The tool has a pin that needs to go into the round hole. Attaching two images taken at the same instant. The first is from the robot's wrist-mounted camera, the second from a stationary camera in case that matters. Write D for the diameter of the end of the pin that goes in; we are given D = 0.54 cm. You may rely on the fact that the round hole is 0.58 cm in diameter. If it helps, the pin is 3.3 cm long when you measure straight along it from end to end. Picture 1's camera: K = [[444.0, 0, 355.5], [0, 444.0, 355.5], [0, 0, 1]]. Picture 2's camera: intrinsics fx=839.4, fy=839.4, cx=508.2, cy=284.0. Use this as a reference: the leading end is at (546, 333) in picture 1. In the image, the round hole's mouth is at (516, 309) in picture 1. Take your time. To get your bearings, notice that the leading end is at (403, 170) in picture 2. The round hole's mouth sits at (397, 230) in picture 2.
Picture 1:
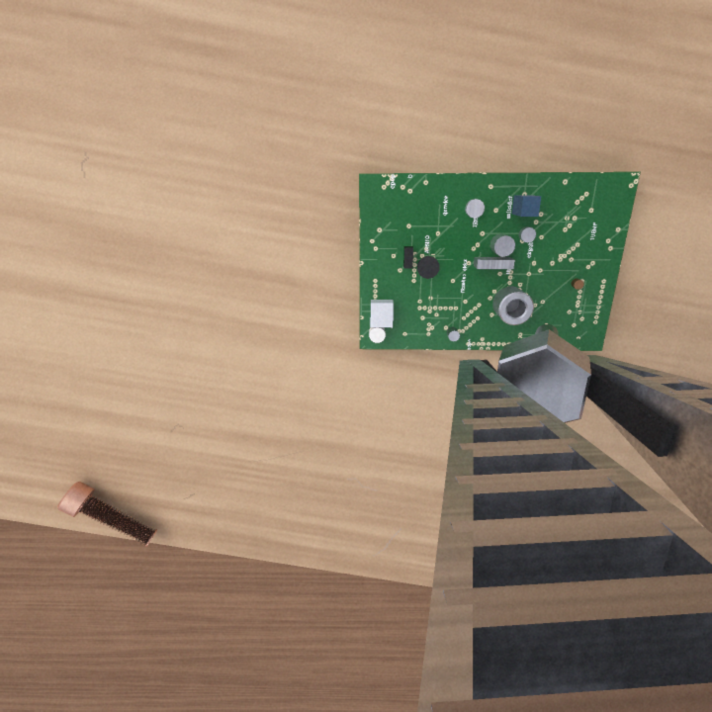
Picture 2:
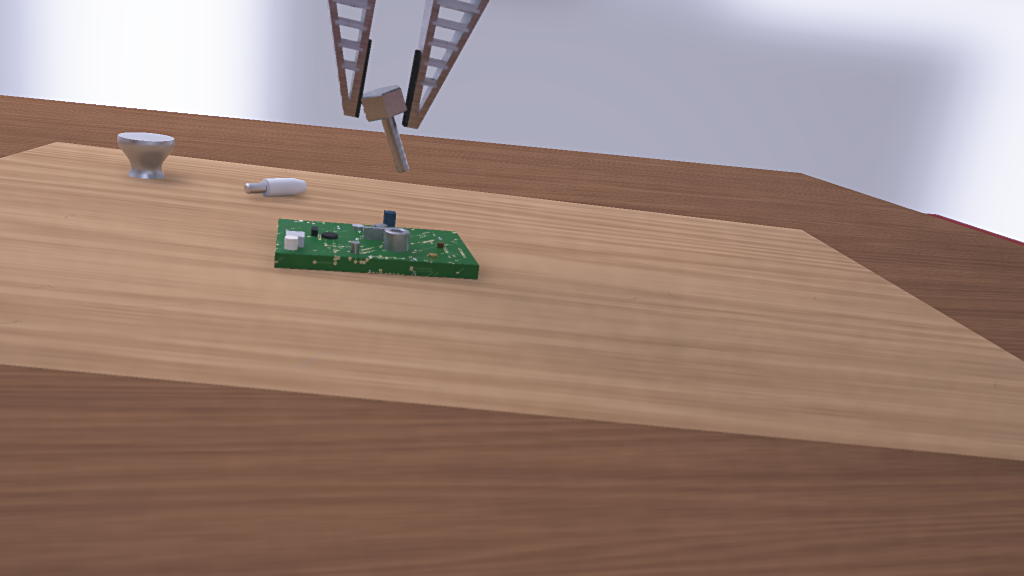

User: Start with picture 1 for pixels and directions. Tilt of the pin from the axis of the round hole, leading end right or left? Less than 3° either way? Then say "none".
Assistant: Right
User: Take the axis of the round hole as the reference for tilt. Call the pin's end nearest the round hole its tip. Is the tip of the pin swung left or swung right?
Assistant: It's swung right.
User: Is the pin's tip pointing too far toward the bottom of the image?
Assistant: No
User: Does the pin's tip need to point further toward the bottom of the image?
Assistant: Yes
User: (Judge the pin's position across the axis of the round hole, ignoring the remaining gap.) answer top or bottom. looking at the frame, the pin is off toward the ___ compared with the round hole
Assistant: top
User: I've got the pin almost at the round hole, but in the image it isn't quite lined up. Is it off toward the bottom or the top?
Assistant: top
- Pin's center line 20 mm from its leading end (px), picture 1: (542, 364)
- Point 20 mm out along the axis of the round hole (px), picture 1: (539, 329)
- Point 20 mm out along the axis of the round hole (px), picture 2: (401, 183)
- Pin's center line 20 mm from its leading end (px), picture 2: (389, 123)
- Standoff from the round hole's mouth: 25.1 mm
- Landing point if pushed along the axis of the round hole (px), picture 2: (397, 229)
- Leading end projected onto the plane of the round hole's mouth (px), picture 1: (517, 307)
